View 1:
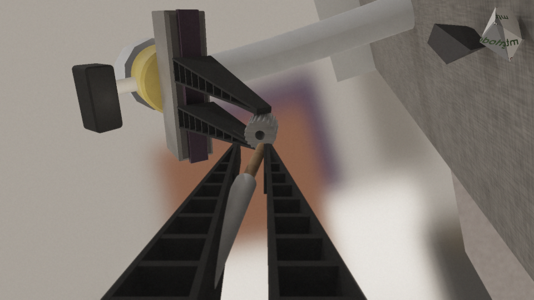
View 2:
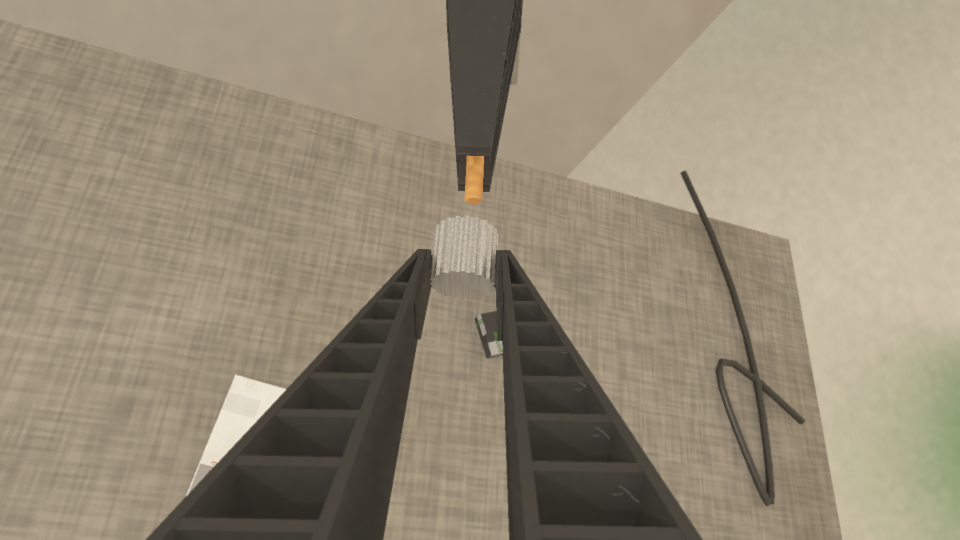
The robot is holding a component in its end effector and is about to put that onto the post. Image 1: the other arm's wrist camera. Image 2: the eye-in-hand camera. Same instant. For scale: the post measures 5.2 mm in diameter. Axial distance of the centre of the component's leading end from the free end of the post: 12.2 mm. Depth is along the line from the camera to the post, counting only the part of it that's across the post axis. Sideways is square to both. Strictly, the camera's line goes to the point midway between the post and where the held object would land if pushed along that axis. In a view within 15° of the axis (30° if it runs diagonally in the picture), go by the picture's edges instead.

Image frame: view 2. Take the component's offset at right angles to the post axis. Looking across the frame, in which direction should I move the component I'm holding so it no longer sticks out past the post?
To the right.
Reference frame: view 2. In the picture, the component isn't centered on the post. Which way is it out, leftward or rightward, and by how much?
Leftward, 1.5 mm
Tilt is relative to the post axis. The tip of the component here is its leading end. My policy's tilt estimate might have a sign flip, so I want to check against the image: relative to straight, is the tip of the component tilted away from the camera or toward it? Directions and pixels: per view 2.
The tip is tilted away from the camera.
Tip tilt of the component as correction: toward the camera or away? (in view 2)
As correction, the tip should be tilted 3.0° toward the camera.
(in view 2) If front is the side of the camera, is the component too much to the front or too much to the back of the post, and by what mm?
Too much to the front, 3.5 mm.
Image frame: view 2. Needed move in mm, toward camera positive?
-3.5 mm
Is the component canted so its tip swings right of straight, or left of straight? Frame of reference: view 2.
Right
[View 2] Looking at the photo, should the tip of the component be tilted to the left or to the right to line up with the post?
To the left.
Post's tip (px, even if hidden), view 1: [262, 146]
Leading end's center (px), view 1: [260, 135]
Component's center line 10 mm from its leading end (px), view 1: [262, 128]
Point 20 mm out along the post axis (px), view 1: [268, 133]
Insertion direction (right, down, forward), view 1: [-0.18, 0.38, -0.91]
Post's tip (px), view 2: [473, 201]
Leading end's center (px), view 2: [466, 232]
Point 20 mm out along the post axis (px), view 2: [470, 263]
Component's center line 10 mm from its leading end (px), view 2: [464, 264]
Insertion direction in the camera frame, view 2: [0.04, -0.91, 0.42]
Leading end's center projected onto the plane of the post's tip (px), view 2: [468, 194]
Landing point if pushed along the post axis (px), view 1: [255, 143]
